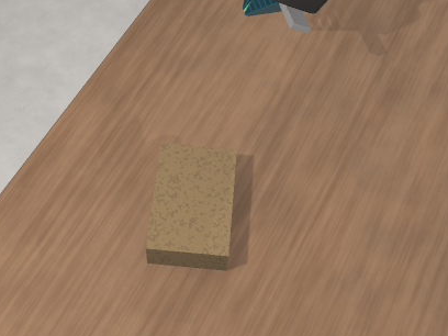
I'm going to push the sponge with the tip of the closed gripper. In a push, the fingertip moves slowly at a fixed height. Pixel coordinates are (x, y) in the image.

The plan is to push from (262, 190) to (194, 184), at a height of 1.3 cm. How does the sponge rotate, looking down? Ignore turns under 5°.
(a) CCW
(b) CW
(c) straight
a
